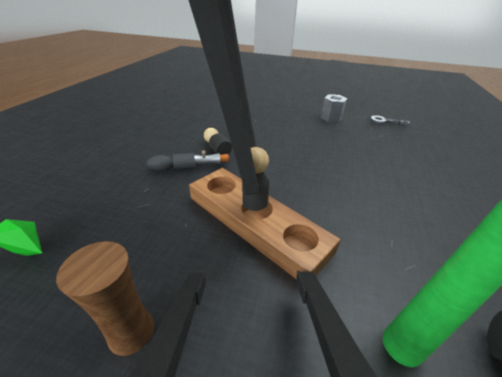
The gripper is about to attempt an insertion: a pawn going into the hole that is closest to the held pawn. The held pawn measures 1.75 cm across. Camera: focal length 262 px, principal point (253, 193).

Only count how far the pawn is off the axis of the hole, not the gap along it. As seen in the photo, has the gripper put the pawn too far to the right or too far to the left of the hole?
It has put it too far to the left.
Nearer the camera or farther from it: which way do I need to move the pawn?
Farther from it.
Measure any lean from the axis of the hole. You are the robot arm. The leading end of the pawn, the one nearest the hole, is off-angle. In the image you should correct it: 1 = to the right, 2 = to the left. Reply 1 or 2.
2
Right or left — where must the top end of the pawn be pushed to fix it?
It must be pushed to the right.
